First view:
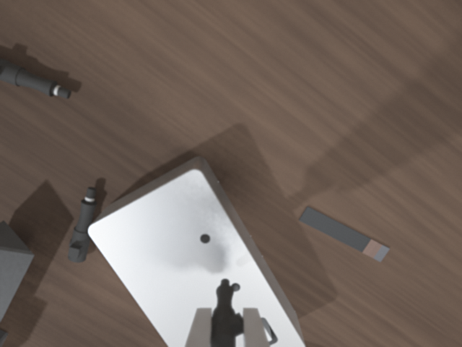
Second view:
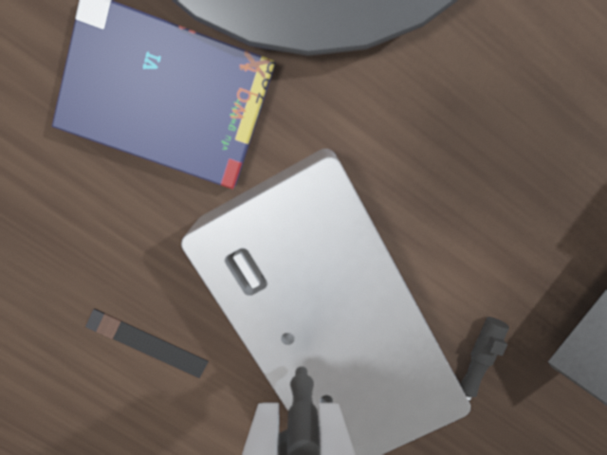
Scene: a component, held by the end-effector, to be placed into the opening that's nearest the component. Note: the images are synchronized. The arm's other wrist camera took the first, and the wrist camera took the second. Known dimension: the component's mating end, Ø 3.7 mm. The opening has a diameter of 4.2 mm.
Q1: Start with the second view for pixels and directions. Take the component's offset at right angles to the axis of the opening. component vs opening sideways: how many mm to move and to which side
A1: 4 mm, left
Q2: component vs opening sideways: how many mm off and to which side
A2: 4 mm, right
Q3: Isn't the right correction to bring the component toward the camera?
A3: Yes
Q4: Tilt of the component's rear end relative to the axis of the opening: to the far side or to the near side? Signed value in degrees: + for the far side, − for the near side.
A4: 0
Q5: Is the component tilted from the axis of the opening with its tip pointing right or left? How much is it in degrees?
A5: Left, 1°
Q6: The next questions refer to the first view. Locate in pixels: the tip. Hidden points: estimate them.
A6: (225, 282)
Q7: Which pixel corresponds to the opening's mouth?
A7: (235, 287)
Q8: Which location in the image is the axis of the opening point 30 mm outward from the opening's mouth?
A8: (237, 338)
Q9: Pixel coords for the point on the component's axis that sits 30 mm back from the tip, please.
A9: (223, 336)
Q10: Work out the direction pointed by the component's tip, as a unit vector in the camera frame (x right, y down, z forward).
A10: [0.01, -0.26, 0.97]
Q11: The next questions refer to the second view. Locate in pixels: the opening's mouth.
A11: (287, 338)
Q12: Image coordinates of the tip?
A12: (301, 371)
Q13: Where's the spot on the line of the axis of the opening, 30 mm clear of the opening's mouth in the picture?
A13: (285, 398)
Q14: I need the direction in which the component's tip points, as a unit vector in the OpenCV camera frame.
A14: [-0.01, -0.26, 0.97]
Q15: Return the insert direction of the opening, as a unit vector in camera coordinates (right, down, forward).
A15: [0.00, -0.26, 0.97]
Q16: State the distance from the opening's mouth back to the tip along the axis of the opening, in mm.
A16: 7 mm
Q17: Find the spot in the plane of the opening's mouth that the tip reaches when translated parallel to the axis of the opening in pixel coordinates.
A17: (301, 358)
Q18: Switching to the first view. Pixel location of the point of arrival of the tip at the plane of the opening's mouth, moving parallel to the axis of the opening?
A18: (225, 272)
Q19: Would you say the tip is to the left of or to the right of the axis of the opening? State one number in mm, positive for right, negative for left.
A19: -4
